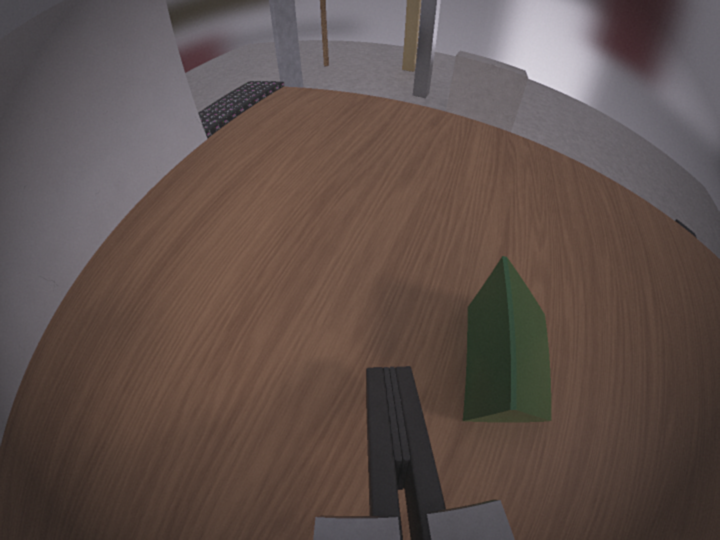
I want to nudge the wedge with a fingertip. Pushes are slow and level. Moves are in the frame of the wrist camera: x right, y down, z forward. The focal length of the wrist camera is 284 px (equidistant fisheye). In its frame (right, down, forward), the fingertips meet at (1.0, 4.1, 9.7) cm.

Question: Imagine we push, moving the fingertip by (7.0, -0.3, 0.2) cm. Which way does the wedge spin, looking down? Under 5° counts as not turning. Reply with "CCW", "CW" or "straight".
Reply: CCW

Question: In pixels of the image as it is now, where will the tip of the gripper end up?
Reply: (547, 361)
